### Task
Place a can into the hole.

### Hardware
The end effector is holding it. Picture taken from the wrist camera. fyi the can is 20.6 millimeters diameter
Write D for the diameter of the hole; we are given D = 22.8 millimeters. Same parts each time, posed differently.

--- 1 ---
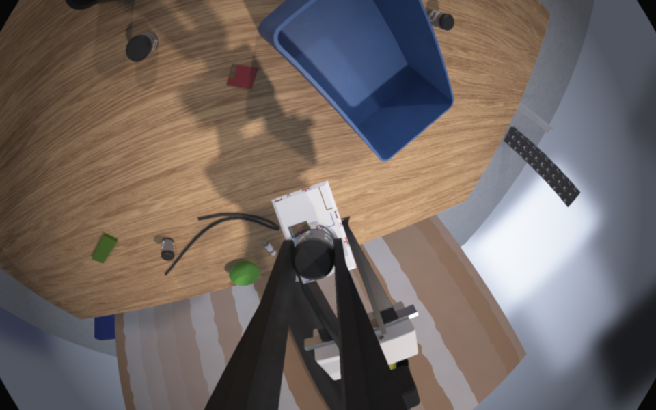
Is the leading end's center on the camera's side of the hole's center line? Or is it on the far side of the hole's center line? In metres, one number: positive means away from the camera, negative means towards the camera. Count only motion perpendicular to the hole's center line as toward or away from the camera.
0.0001
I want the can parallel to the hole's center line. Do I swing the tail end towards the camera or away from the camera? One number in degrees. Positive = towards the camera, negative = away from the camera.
0
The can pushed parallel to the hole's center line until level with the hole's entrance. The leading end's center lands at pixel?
[316, 243]

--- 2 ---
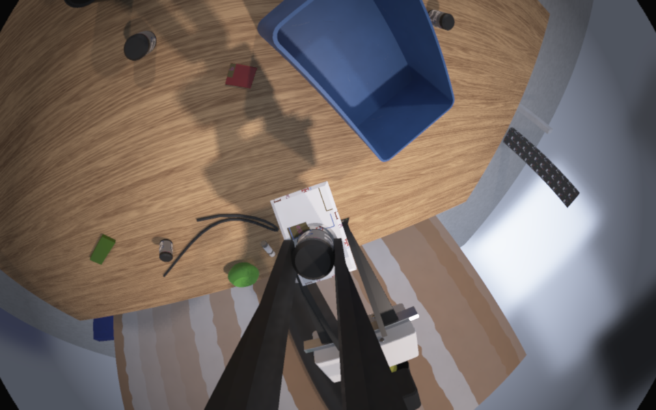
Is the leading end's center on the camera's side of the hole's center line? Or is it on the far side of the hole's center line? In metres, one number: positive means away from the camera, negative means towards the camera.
0.0000
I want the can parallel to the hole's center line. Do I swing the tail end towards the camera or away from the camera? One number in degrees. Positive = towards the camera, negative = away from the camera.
0
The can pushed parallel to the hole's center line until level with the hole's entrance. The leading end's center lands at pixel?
[315, 245]

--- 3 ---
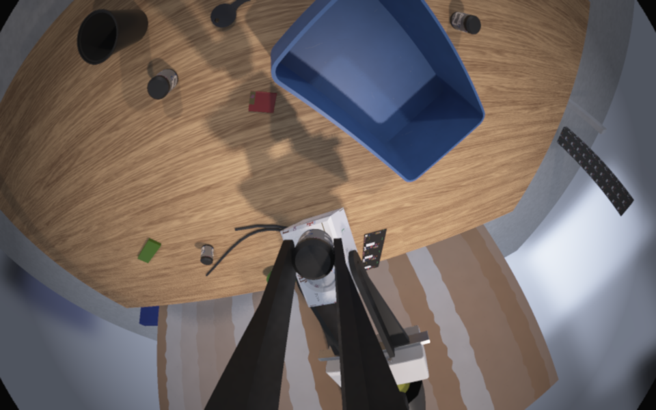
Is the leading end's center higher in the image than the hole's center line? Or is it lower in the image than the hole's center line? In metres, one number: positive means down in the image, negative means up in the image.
-0.0211
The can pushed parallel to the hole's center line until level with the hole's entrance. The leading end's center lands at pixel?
[318, 242]

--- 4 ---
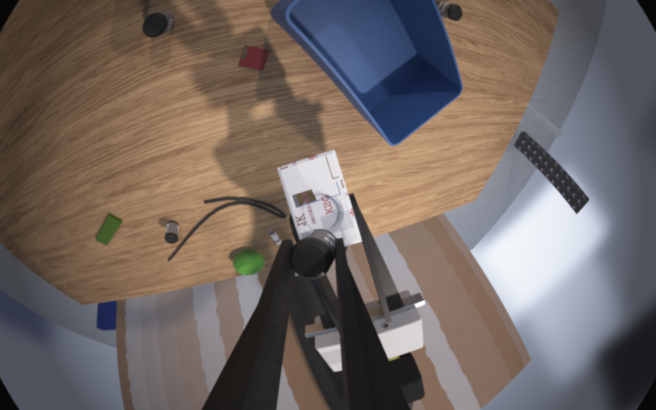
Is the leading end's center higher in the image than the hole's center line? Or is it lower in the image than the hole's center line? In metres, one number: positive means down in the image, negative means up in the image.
0.0187
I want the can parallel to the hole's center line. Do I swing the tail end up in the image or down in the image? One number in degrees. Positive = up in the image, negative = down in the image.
0
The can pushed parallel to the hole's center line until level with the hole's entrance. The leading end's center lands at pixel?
[322, 244]

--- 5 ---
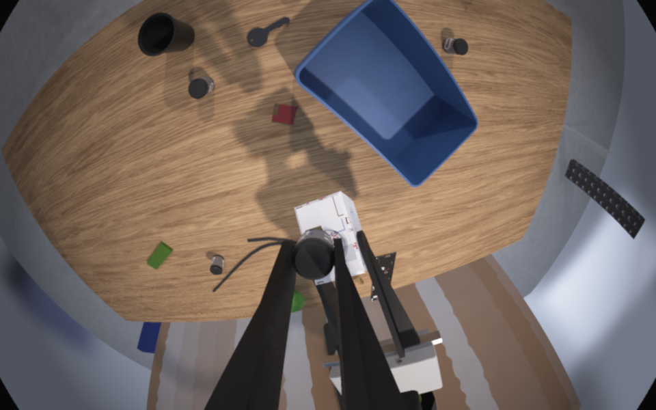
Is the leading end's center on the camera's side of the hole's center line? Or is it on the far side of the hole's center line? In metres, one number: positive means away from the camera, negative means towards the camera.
0.0016
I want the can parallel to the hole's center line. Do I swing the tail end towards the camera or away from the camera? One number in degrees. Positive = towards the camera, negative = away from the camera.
-14
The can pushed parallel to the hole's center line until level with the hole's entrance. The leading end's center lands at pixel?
[325, 243]

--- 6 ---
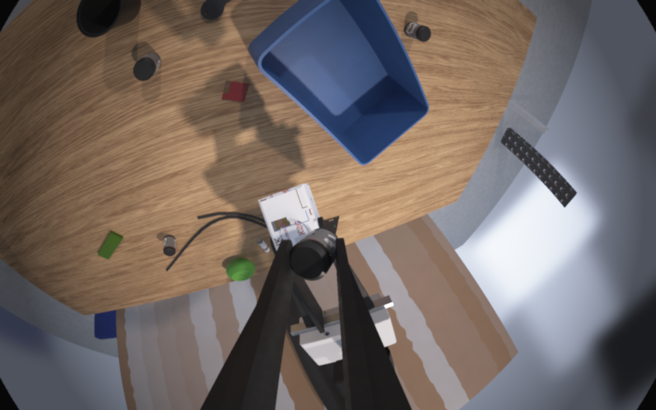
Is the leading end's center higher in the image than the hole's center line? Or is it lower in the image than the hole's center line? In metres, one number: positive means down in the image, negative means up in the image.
-0.0027
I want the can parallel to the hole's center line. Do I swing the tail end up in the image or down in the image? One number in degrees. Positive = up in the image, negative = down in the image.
4
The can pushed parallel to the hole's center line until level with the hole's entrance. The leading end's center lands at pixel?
[324, 232]

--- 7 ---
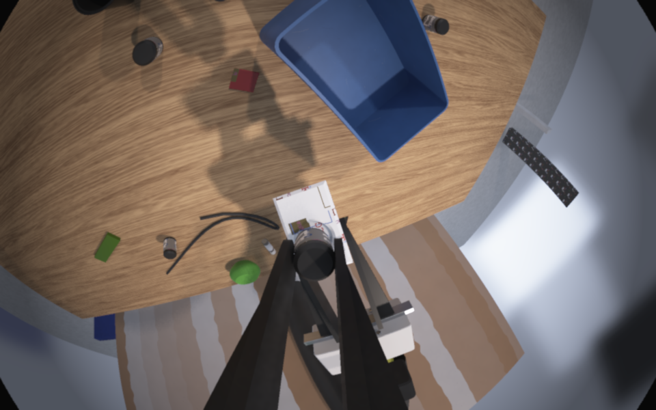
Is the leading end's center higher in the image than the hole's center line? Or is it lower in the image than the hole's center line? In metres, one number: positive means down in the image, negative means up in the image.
-0.0005
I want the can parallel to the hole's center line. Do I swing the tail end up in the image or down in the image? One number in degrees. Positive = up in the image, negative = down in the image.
5
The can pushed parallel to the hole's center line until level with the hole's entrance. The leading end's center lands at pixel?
[313, 238]

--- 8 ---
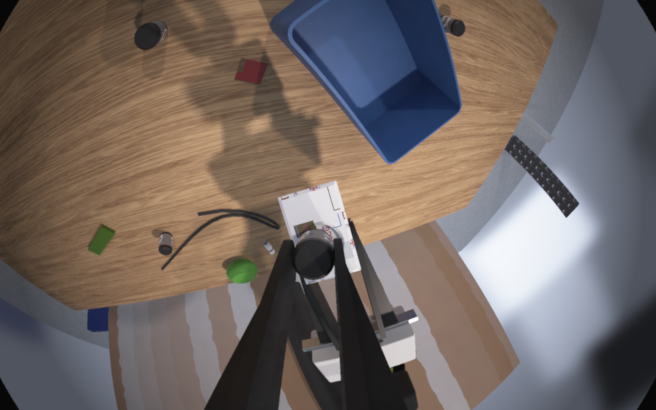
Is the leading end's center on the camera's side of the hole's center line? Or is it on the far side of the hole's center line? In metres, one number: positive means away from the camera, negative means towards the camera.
0.0011
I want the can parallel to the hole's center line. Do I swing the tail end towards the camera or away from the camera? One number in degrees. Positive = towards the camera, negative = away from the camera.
0
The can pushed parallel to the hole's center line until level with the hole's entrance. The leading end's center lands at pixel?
[315, 245]
